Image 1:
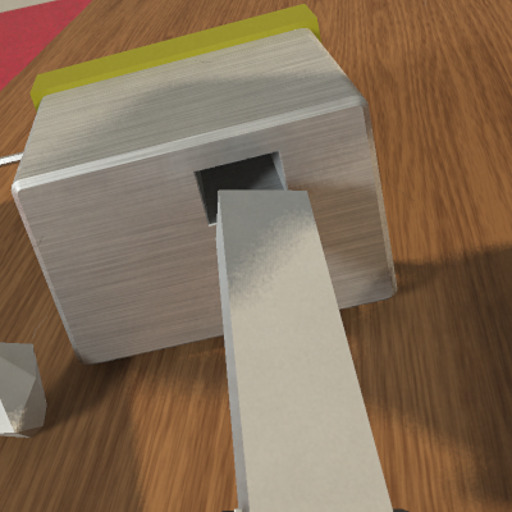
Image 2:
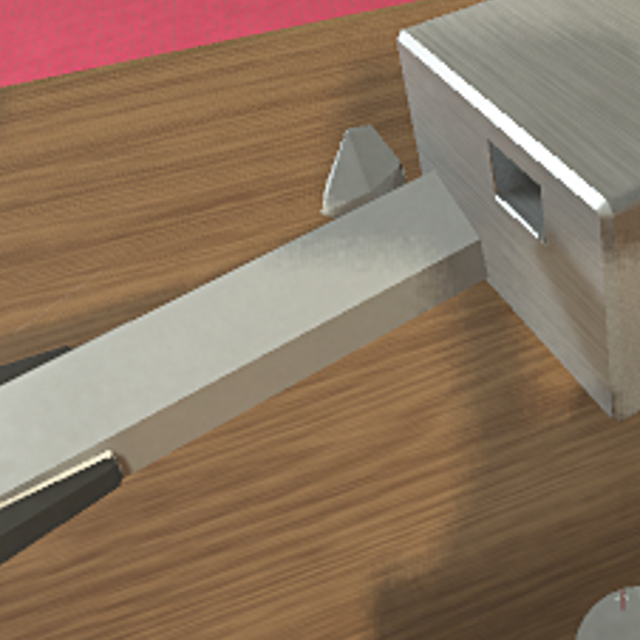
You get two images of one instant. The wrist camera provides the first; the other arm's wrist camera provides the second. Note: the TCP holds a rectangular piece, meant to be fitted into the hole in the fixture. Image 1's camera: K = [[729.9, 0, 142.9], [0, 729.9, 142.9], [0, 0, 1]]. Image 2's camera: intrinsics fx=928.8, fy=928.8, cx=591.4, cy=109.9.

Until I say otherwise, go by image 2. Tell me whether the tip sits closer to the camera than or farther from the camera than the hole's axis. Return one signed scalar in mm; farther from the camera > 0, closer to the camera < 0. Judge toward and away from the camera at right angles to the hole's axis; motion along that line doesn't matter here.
-1.8
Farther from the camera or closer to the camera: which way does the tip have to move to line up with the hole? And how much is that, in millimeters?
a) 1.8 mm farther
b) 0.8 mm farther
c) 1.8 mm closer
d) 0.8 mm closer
a
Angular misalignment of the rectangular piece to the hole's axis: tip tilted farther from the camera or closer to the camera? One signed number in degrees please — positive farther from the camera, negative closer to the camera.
-8.0
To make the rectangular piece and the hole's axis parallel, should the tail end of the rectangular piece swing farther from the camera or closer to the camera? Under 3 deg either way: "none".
Closer
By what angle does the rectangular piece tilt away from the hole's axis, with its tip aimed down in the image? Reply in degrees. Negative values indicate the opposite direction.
-2.9
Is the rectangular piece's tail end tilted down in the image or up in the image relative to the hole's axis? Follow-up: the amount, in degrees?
Down, 2.9 deg
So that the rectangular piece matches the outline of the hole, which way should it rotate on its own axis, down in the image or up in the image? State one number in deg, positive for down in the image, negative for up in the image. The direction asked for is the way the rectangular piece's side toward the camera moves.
-14.8
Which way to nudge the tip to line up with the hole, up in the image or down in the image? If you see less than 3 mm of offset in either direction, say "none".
none
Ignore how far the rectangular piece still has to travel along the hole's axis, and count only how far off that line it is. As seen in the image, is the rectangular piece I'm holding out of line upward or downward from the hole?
downward
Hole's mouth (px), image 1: (243, 189)
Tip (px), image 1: (260, 215)
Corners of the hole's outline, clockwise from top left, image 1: (195, 172), (278, 151), (290, 205), (209, 224)
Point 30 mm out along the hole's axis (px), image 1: (261, 254)
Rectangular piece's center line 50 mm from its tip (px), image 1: (290, 391)
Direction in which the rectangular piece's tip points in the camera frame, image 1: [0.03, -0.54, 0.84]
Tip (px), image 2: (461, 223)
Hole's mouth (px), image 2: (516, 191)
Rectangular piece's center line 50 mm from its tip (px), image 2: (228, 345)
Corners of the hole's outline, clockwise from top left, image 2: (488, 140), (539, 186), (545, 245), (496, 196)
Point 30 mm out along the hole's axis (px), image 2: (390, 249)
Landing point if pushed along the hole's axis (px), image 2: (521, 195)
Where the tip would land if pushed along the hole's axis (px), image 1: (251, 186)
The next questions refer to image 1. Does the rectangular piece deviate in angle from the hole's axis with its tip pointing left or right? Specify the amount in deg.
Right, 4.4 deg
